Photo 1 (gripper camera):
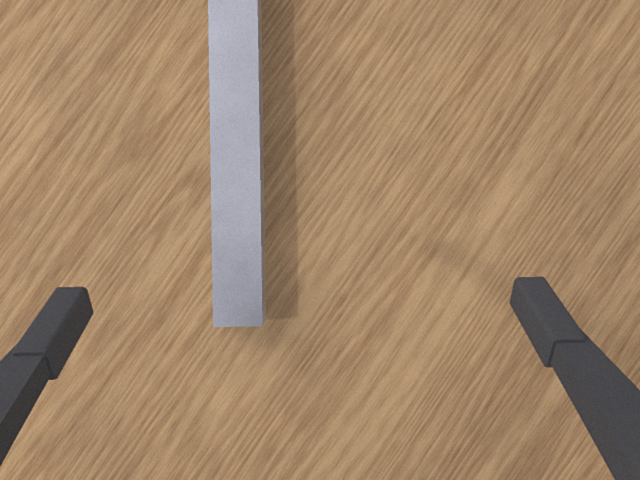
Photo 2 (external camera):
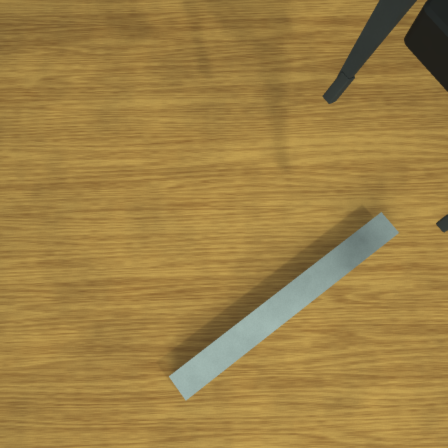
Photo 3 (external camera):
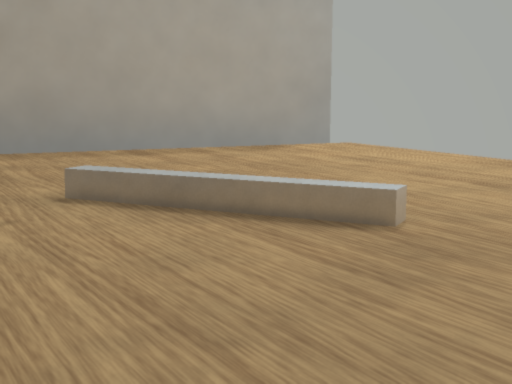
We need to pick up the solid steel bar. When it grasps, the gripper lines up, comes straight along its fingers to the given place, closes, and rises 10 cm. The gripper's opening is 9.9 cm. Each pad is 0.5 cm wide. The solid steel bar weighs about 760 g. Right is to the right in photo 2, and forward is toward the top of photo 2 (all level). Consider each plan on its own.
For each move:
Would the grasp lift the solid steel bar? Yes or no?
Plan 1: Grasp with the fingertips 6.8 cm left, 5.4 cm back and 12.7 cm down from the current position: Yes
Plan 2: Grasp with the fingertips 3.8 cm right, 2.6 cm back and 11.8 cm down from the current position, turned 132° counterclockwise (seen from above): No
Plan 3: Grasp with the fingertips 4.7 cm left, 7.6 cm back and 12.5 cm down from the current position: Yes
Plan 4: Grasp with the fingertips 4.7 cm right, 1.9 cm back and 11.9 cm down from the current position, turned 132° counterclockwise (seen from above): No
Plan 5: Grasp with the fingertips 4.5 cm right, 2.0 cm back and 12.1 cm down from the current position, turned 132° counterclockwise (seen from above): No
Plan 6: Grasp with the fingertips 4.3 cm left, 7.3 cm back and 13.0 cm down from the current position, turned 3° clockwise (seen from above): Yes
